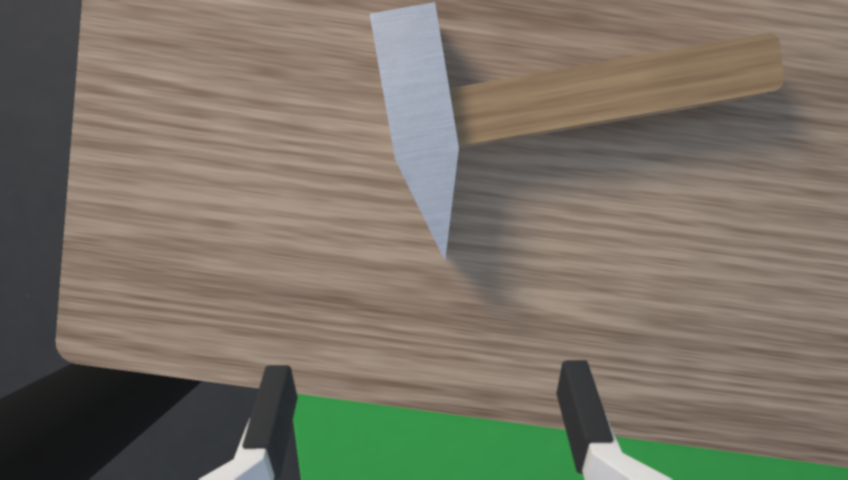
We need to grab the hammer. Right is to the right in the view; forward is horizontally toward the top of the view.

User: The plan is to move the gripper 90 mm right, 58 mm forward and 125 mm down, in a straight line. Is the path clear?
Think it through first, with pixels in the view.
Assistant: Path of the gripper's tip: (426, 379) to (607, 175)
Height above the table: 140 mm to 15 mm
Nothing is in the way.
Answer: Yes.

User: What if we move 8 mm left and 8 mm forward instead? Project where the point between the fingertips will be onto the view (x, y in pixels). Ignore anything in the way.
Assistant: (396, 351)

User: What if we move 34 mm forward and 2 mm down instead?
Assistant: (426, 256)

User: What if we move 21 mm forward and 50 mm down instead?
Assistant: (425, 275)
